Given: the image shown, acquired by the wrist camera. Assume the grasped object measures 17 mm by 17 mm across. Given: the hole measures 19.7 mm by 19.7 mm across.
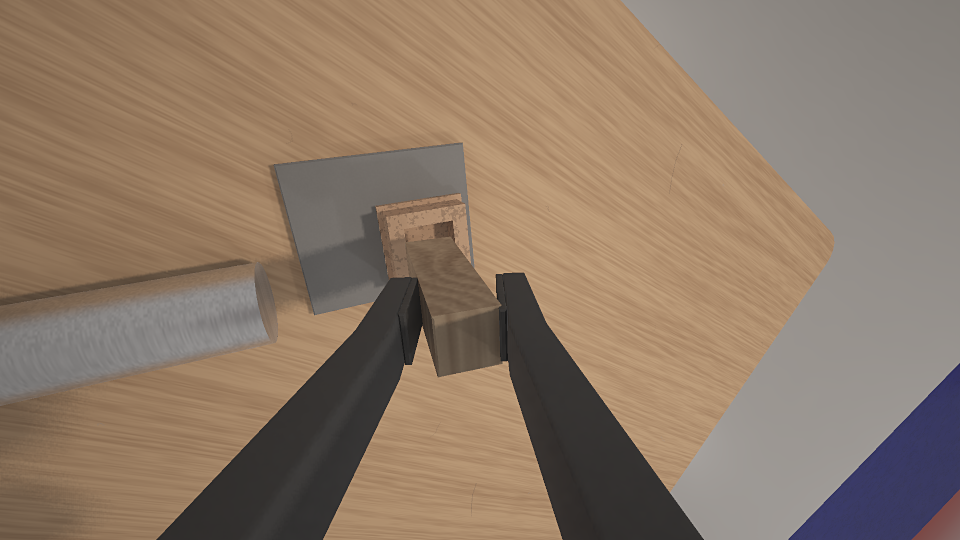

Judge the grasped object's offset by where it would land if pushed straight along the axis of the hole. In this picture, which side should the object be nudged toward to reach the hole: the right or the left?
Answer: It should be nudged toward the right.

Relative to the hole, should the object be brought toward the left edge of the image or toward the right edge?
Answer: It should be brought toward the right edge.

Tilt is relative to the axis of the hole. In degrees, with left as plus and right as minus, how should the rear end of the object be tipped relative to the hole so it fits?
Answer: -5°

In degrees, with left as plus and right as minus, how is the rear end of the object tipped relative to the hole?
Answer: +5°

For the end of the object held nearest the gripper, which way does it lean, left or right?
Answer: left

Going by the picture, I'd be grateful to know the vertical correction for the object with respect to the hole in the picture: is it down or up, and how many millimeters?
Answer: Up, 1.6 mm

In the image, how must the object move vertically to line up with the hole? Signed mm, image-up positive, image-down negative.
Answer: +1.6 mm
